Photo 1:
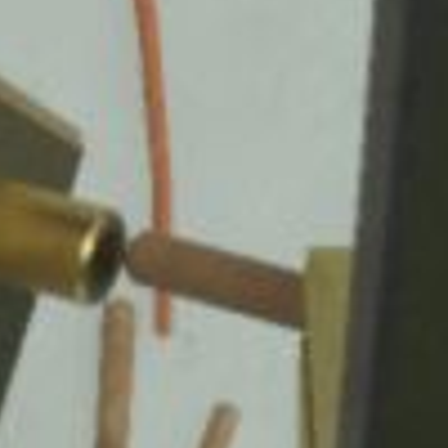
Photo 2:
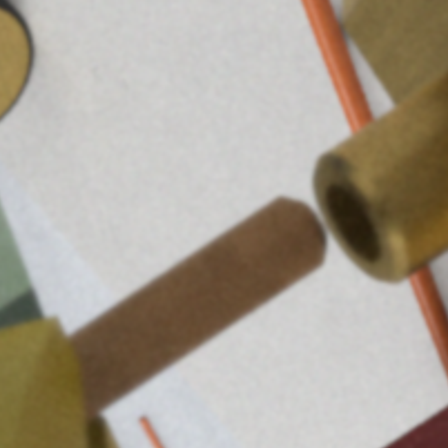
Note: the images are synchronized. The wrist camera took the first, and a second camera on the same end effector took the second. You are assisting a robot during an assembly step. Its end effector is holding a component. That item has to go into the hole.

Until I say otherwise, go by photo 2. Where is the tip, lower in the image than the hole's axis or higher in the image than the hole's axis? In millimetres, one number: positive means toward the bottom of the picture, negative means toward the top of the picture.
-1.1

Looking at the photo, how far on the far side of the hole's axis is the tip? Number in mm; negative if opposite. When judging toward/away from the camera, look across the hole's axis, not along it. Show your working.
Photo 2: tip at [311, 223], hole at [352, 224]
Photo 1: tip at [132, 253], hole at [106, 259]
Let g be the gap along the axis, d the offset away from photo 2's camera, and s the offset downward in photo 2
s ≈ -1.1 mm
In photo 2 it looks 1.6 mm out along the axis: 0.93 g + 0.35 d = 1.6
In photo 1 it looks -0.9 mm across the axis (down is positive): -0.99 d - 0.13 s = -0.9
Solving: g = 1.3 mm, d = 1.1 mm
Final answer: +1.1

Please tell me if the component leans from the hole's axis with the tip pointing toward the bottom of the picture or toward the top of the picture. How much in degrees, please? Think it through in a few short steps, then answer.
Tip at [311, 223]
10 mm back along its center line: [144, 334]
If it were straight, that would be at [143, 332]
The difference has a component of 1.8 px toward the bottom of the picture
At about 20.21 px/mm, that's 1.8 / 20.21 = 0.1 mm
Its back end leans asin(0.1 / 10) = 1° that way, so its tip points toward the top of the picture
Final answer: 1 deg up
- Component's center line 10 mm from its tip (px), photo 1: [259, 290]
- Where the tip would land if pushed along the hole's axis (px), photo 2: [333, 209]
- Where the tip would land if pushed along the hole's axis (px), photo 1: [116, 249]
